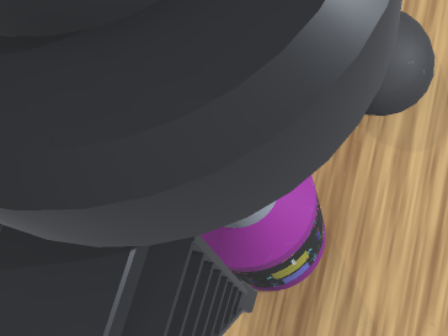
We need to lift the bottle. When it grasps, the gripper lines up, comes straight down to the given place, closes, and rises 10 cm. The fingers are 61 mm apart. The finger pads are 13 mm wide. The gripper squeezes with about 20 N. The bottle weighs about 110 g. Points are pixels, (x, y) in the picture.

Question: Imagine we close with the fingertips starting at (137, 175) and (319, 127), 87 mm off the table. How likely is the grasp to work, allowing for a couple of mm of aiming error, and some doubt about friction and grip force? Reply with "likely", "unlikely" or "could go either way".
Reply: could go either way
